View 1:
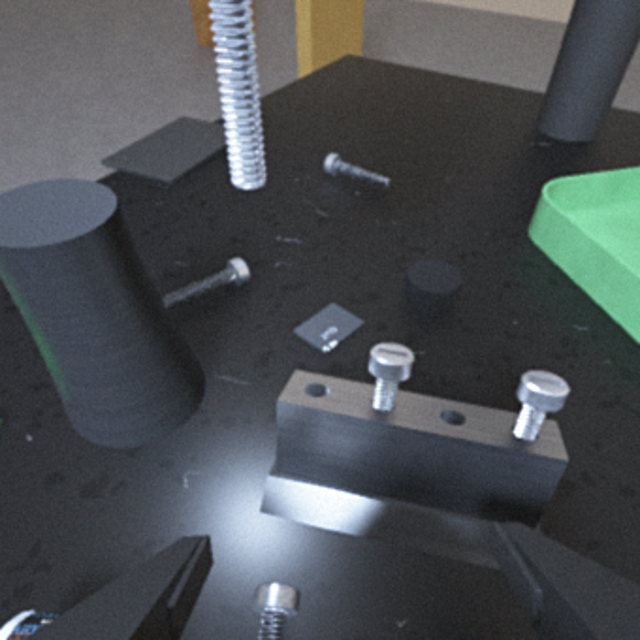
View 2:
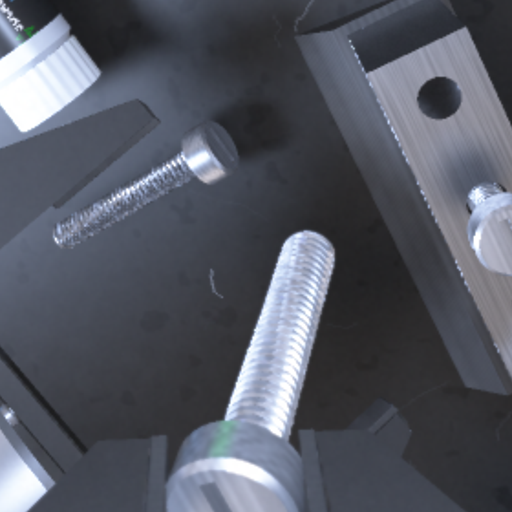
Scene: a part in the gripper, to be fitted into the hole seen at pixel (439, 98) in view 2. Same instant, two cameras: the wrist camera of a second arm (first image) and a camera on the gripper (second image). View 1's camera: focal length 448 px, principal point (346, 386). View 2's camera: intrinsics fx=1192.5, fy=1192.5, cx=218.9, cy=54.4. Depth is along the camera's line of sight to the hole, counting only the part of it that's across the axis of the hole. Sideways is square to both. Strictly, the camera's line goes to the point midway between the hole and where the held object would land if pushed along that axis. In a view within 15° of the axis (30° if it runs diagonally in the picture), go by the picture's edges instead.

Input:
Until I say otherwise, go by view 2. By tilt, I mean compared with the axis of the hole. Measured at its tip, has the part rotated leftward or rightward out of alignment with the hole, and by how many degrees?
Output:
Rightward, 15°
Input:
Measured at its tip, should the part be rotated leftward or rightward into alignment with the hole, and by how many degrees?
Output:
Leftward, 15°
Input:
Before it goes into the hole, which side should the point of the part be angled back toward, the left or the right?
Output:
It should be angled back toward the left.
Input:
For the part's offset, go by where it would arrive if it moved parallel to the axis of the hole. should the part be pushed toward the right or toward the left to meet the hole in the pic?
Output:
toward the right
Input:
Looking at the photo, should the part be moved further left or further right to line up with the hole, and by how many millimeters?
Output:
Further right, 31.5 mm
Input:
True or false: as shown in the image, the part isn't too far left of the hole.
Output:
False
